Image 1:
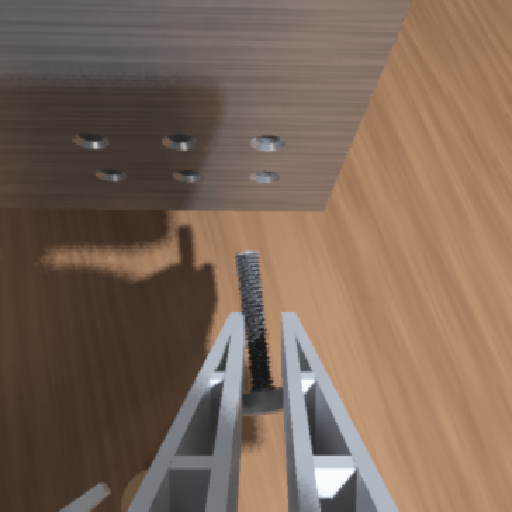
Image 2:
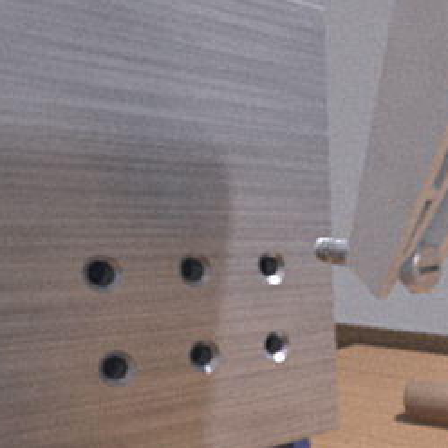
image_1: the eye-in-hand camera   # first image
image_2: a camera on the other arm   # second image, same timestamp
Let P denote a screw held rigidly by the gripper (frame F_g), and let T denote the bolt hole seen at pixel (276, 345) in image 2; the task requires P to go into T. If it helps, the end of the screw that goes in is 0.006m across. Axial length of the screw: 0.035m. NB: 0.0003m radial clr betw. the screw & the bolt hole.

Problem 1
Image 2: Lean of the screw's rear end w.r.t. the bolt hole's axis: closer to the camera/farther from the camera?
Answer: farther

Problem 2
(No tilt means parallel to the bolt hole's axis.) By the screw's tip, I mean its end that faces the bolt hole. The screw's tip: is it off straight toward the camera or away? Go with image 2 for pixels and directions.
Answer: Toward, by 8°.

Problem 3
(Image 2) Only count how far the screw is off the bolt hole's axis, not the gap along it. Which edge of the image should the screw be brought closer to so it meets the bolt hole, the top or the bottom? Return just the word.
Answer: bottom

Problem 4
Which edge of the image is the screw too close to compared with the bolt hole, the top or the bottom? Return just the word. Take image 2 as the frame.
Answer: top

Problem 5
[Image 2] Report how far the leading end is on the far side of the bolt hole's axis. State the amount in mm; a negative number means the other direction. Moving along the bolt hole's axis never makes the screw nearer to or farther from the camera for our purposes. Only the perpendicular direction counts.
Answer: -12.2

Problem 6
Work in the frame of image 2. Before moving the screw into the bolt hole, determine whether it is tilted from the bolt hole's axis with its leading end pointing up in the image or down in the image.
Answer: up
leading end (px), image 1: [246, 253]
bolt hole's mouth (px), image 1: [264, 177]
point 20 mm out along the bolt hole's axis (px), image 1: [264, 239]
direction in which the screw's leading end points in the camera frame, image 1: [-0.12, -0.94, 0.32]
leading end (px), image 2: [322, 249]
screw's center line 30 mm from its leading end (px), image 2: [414, 266]
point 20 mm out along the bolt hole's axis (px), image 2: [315, 356]
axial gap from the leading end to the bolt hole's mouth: 32.3 mm
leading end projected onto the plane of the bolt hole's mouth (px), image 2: [253, 243]
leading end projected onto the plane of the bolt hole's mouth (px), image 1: [248, 131]
